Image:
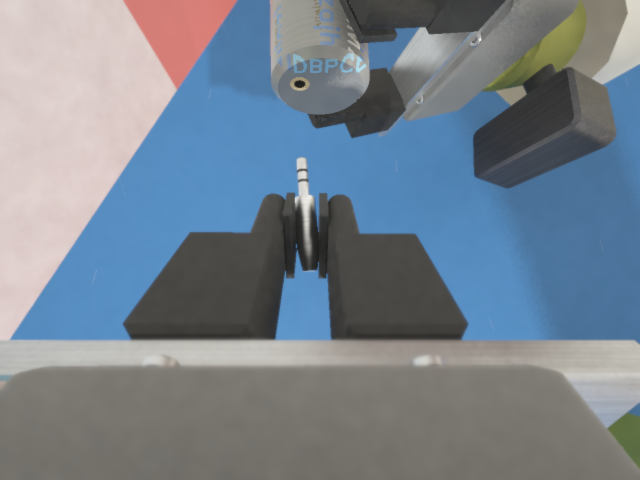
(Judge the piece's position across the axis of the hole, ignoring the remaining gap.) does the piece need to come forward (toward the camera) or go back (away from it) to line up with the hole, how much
back, 4.0 mm
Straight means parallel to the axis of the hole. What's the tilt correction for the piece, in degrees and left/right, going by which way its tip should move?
3° right
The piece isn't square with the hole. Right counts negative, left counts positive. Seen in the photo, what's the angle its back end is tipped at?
-3°
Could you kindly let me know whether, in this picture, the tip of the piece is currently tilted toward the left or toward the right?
The tip is tilted toward the left.
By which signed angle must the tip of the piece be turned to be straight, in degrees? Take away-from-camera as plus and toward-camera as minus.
-4°
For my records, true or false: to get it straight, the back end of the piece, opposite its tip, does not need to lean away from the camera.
False
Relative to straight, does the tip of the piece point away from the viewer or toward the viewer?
away
